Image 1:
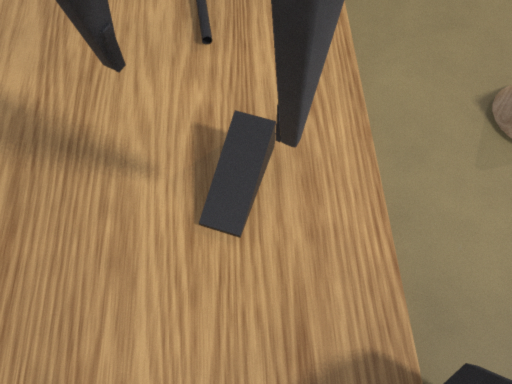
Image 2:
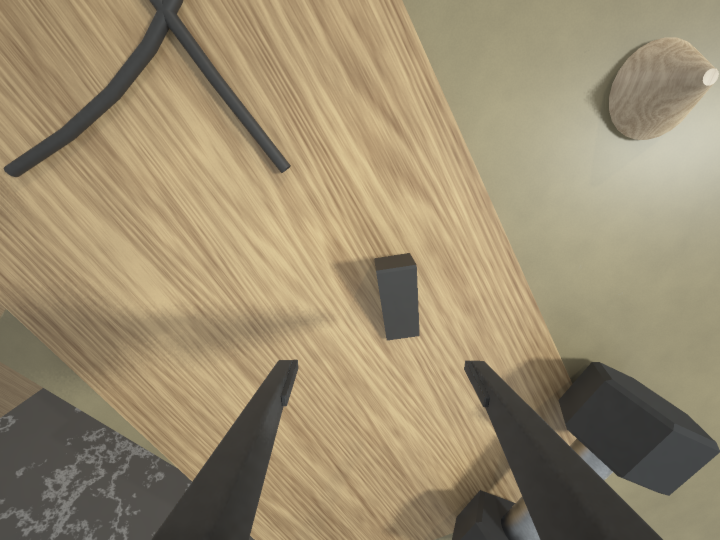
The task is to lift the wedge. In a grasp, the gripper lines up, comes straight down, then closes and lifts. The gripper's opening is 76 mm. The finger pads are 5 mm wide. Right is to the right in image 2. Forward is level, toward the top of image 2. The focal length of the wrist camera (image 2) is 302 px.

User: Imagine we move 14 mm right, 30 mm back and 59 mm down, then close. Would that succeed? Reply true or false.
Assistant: false
